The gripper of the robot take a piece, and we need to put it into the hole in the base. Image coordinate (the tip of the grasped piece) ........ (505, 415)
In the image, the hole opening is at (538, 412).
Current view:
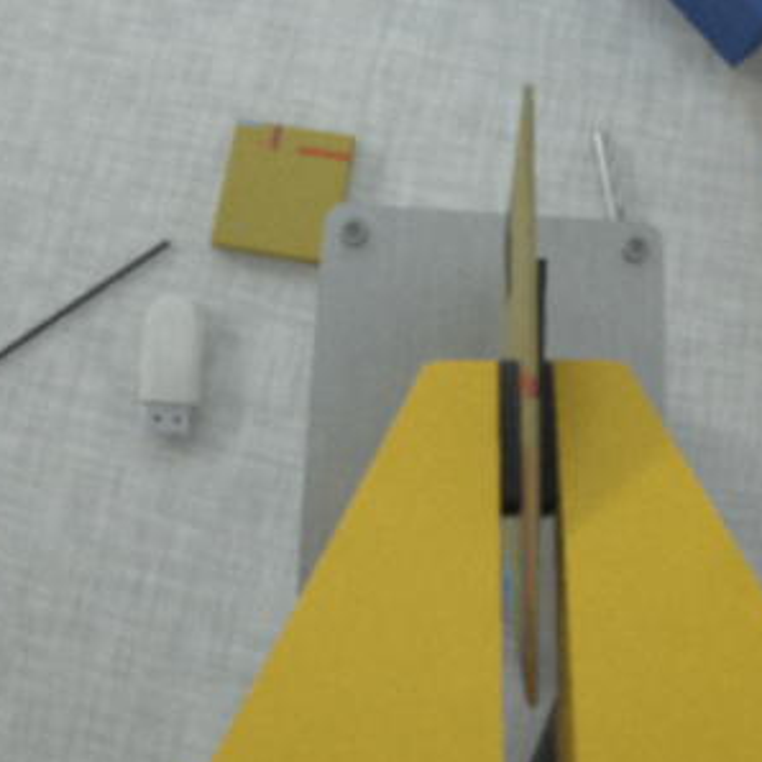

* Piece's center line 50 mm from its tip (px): (516, 405)
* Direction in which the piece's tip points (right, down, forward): [0.00, 0.29, 0.96]
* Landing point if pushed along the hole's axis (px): (502, 417)
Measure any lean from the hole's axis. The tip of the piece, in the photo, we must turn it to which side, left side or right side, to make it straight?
left
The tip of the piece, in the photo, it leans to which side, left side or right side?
right
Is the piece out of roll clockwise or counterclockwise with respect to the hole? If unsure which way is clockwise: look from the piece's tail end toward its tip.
Counterclockwise
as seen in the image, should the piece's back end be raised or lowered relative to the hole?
it should be raised.
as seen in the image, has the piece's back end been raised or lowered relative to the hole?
it's been lowered.
